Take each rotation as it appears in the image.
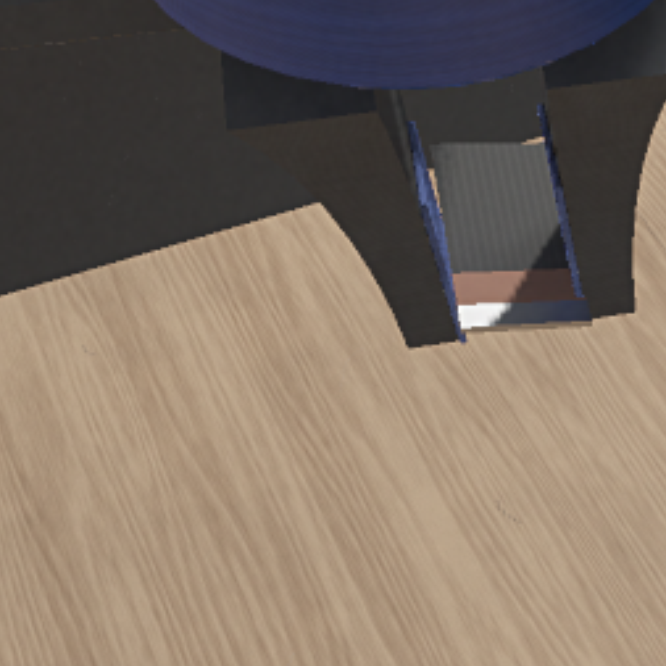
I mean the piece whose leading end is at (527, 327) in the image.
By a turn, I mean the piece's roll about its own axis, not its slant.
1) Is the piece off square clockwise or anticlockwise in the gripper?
clockwise
